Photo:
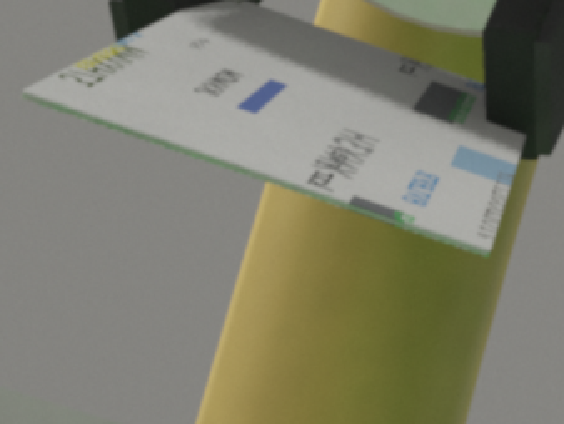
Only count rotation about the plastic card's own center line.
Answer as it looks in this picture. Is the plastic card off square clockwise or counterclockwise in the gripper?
Clockwise
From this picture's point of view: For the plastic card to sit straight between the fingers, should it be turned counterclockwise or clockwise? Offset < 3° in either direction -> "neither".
Counterclockwise
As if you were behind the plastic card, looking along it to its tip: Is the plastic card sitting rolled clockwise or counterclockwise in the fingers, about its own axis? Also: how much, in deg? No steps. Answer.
15° counterclockwise
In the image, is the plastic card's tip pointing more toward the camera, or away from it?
Toward
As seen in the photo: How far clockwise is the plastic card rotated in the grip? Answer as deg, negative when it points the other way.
15
